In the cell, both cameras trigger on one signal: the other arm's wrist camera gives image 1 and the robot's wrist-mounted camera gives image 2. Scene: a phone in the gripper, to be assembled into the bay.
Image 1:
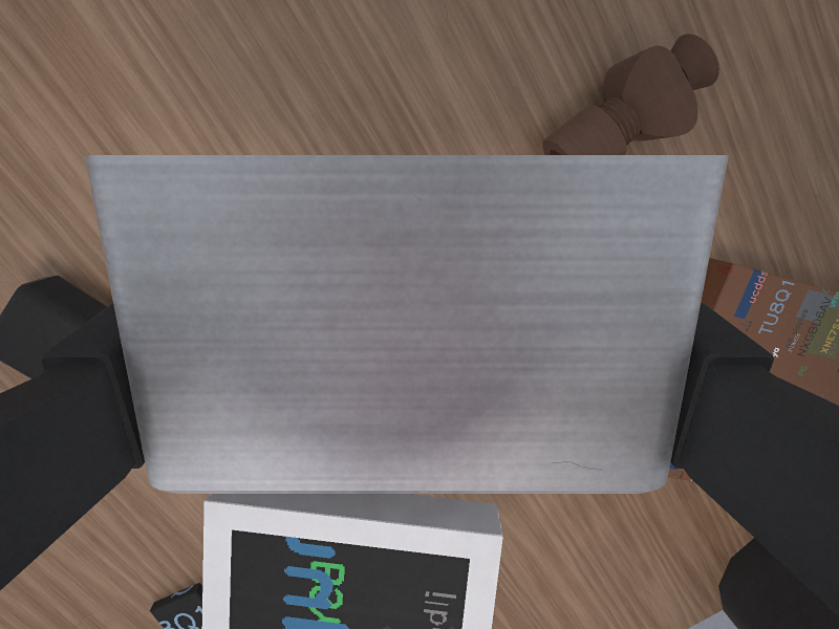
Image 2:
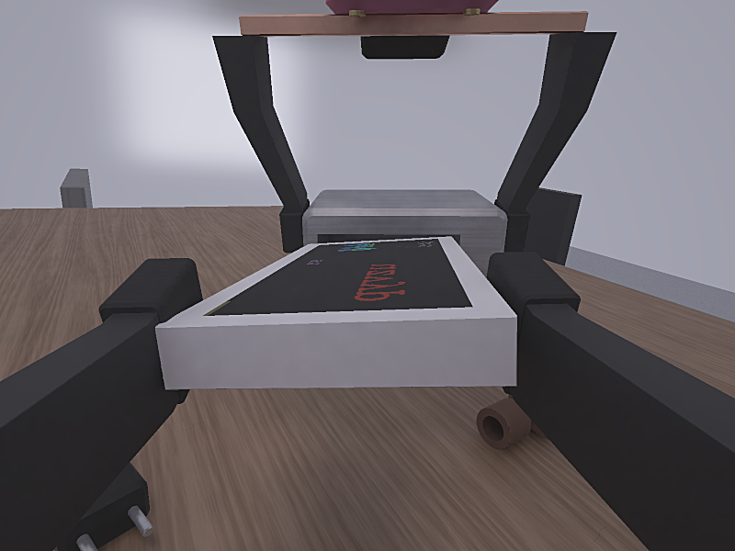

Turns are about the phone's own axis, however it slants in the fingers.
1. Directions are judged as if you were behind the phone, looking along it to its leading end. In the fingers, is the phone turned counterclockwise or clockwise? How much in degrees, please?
Counterclockwise, 3 degrees
